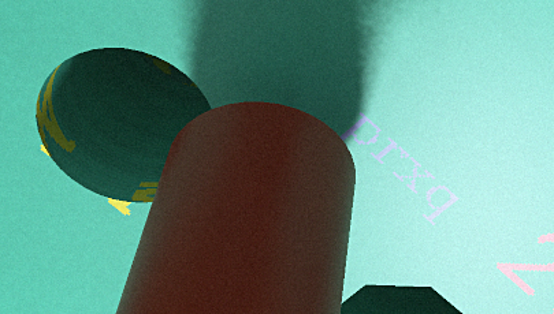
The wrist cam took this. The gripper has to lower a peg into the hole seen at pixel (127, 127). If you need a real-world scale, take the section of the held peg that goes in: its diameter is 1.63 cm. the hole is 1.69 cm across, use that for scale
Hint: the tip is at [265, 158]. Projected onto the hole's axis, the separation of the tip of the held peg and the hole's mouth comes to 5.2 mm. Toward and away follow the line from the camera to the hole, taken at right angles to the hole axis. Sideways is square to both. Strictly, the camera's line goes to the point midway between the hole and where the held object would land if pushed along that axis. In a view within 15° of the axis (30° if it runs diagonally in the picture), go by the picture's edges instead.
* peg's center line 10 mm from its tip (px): [247, 240]
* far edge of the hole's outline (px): [92, 191]
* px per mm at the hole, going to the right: 11.0
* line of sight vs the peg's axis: 42°
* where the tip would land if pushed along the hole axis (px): [278, 128]
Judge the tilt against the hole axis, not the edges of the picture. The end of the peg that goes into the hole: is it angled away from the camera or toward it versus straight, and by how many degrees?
Toward the camera, 6°
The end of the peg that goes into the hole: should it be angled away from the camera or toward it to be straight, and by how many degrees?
Away from the camera, 6°
